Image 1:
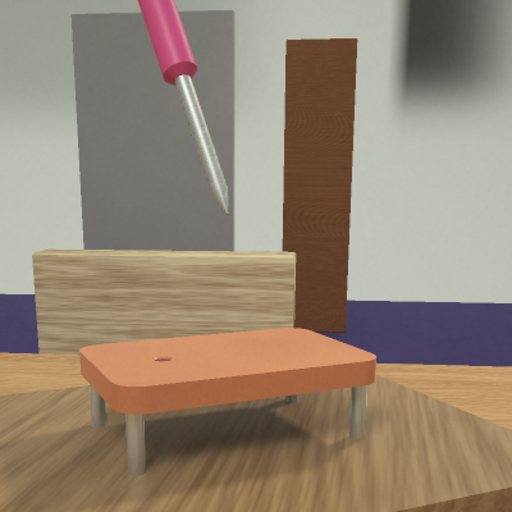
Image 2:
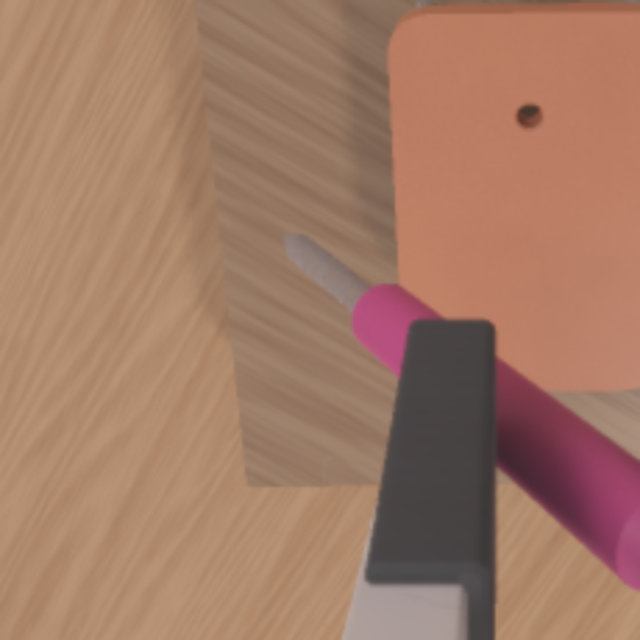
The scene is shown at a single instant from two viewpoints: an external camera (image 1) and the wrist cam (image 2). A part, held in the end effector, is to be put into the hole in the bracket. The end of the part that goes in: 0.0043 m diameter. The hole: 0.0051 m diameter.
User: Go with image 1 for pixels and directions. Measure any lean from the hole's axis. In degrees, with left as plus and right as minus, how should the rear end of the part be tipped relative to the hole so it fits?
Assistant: -16.1°
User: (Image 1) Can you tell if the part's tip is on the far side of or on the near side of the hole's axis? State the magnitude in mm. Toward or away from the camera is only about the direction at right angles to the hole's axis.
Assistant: near side, 35 mm
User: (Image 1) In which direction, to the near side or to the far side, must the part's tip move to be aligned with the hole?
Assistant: far side
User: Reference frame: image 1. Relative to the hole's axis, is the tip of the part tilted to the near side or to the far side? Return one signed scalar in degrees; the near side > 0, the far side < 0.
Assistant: +26.4
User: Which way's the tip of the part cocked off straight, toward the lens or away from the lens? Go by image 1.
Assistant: Toward
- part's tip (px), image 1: [227, 214]
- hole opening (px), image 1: [162, 358]
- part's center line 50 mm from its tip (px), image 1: [167, 35]
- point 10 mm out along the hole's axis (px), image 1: [161, 326]
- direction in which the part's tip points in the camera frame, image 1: [0.30, 0.94, -0.17]
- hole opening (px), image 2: [529, 116]
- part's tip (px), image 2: [286, 236]
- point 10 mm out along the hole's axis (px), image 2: [530, 134]
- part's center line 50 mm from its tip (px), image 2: [419, 345]
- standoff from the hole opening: 44 mm
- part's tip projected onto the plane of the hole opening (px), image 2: [329, 140]
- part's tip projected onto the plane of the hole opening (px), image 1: [227, 390]
